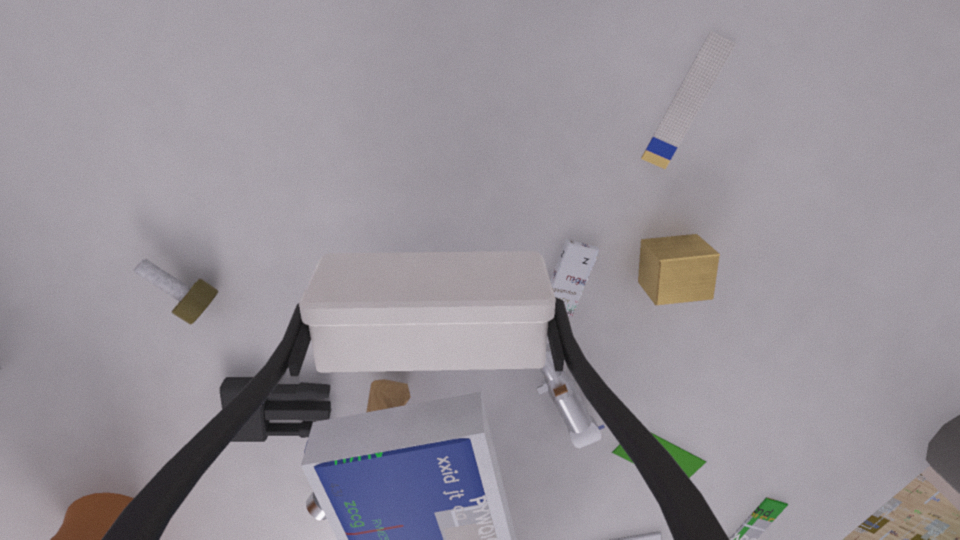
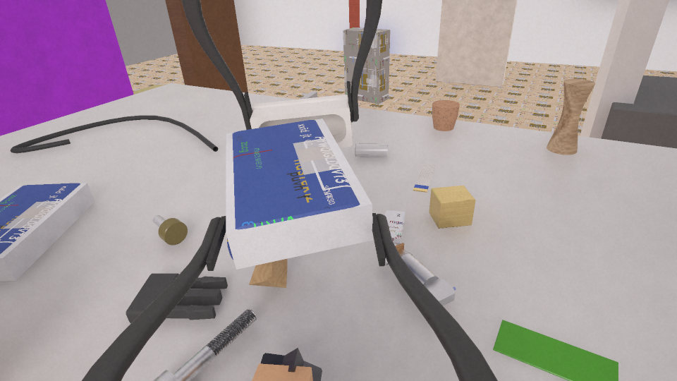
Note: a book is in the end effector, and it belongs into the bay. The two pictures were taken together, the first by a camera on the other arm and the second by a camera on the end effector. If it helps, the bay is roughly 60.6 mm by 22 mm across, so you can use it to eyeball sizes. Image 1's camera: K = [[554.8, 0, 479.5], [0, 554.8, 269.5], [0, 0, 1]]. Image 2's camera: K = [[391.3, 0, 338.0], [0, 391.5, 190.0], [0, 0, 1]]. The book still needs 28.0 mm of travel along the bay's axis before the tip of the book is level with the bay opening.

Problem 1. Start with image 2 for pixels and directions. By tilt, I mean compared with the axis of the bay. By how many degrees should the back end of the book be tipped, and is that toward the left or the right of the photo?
11°, toward the left.
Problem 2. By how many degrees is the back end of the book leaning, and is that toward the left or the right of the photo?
11°, toward the right.
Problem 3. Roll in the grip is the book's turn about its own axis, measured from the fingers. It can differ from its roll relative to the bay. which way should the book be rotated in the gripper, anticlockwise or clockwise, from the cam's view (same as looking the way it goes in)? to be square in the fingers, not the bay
clockwise
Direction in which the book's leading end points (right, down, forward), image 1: [-0.18, -0.86, -0.48]
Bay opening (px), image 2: x=302, y=132
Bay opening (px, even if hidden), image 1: x=433, y=341
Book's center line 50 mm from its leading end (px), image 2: x=287, y=179
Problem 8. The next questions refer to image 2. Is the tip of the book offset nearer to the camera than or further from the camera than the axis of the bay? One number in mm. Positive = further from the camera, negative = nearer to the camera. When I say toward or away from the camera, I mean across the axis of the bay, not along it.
-4.4
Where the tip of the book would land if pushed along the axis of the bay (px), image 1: x=386, y=358
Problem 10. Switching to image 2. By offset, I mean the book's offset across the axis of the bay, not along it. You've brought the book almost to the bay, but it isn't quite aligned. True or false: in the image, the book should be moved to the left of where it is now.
False
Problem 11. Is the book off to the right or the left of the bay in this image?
The left
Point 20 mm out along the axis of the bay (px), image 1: x=435, y=390
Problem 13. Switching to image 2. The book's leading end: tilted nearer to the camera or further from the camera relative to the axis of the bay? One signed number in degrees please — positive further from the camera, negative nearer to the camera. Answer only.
3
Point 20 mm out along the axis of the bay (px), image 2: x=301, y=145
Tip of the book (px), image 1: x=392, y=427
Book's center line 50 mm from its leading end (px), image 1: x=427, y=525
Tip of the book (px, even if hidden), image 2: x=276, y=140
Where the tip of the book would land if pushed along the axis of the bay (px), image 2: x=280, y=123
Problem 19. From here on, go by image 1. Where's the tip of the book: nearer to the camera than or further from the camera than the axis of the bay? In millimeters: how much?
Nearer, 6.9 mm
